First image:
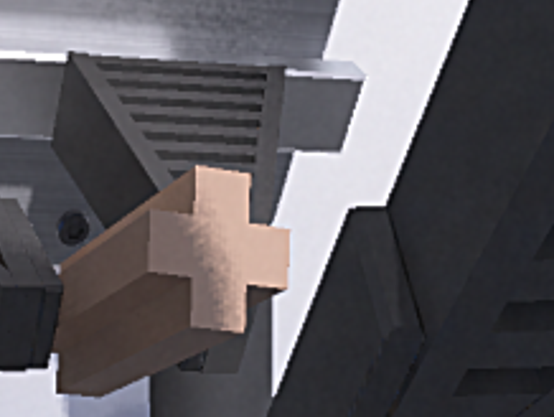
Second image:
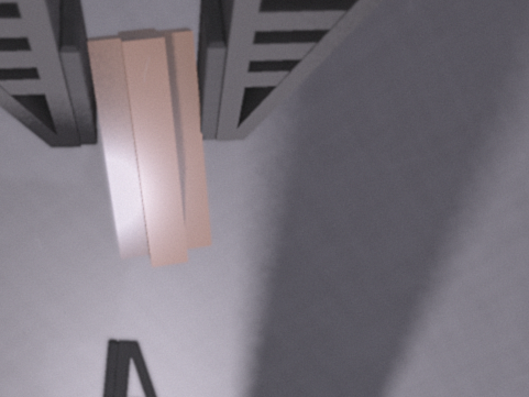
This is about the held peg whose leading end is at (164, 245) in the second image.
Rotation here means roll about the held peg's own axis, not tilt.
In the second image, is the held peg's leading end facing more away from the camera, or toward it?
away
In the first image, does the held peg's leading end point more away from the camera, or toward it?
toward
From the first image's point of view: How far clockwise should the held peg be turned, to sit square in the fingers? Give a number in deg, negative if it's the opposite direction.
-4
